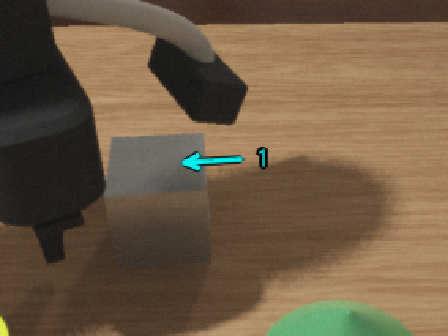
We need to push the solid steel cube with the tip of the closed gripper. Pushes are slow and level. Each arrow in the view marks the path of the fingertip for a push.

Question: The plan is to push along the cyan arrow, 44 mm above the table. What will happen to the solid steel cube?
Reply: It slides, and turns counterclockwise by about 15° (seen from above).
